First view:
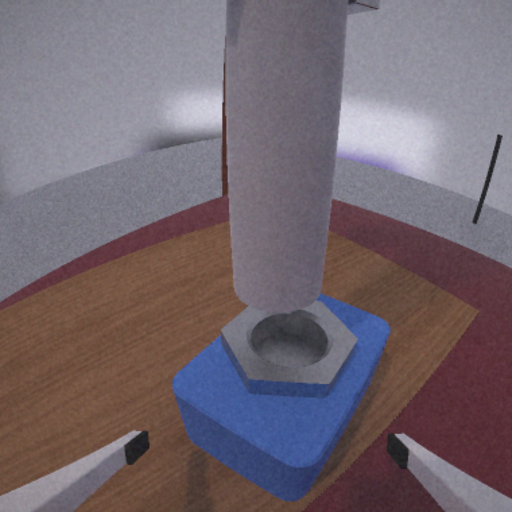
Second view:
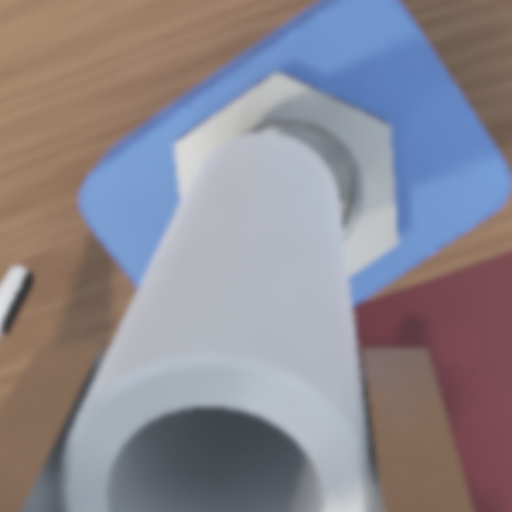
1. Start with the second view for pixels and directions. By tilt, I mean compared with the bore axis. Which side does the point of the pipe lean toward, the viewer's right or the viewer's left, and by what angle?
The viewer's right, 2°
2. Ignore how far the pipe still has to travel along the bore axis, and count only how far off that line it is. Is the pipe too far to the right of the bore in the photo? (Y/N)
N
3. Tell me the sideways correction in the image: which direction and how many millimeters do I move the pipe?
Right, 6 mm
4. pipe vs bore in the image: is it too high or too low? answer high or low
high
